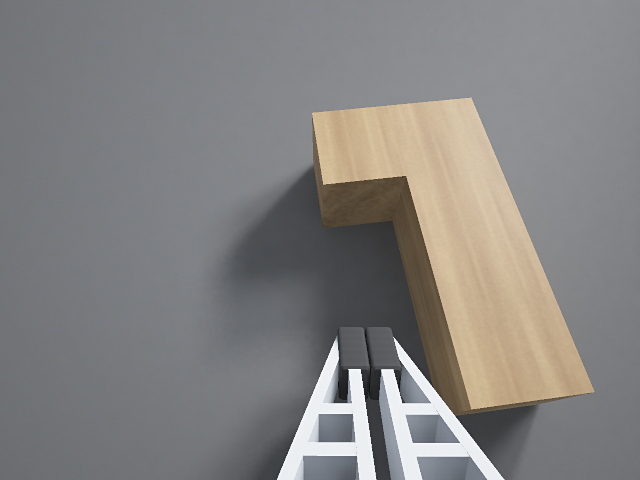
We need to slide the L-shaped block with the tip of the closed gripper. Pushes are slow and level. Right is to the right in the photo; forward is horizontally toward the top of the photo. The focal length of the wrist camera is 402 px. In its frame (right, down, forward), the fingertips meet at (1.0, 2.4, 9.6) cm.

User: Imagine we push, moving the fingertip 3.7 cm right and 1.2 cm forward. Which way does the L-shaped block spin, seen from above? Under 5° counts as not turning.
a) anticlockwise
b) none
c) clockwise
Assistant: a

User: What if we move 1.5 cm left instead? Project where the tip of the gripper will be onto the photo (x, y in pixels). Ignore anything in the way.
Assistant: (299, 341)

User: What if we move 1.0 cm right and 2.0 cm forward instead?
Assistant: (397, 265)
